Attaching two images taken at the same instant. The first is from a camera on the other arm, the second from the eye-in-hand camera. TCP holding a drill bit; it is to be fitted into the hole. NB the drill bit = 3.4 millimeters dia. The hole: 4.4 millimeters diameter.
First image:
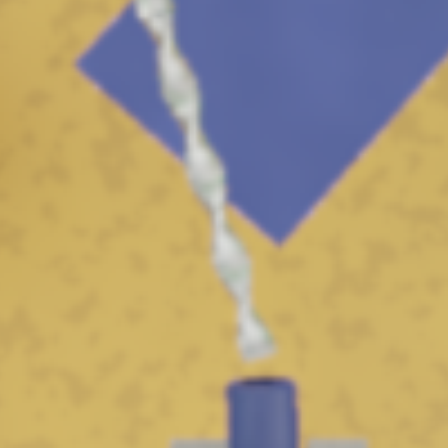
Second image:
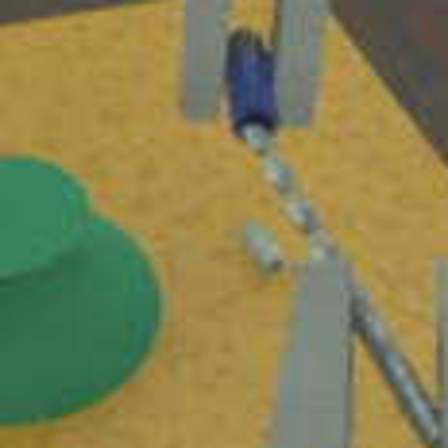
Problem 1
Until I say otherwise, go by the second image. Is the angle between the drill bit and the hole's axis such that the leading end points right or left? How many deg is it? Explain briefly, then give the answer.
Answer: Leading end at (256, 131)
50 mm back along its center line: (400, 378)
If it were straight, that would be at (294, 360)
The difference has a component of 102.3 px right
At about 9.28 px/mm, that's 102.3 / 9.28 = 11.0 mm
Its rear end leans asin(11.0 / 50) = 13° that way, so its leading end points left
=> Left, 13 deg

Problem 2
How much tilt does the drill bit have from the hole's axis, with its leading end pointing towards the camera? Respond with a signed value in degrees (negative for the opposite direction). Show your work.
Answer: Leading end at (256, 131)
50 mm back along its center line: (400, 378)
If it were straight, that would be at (294, 360)
The difference has a component of 44.7 px farther from the camera
At about 6.99 px/mm, that's 44.7 / 6.99 = 6.4 mm
Its rear end leans asin(6.4 / 50) = 7° that way, so its leading end points closer to the camera
=> 7
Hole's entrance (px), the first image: (260, 381)
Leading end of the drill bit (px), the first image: (260, 357)
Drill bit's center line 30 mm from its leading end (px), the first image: (169, 53)
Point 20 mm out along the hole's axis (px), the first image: (251, 169)
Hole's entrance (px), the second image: (255, 124)
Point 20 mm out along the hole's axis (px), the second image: (268, 201)
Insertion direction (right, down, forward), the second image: [-0.15, -0.43, 0.89]
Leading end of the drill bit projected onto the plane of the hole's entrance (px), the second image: (255, 123)
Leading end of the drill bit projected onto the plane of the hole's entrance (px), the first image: (261, 381)
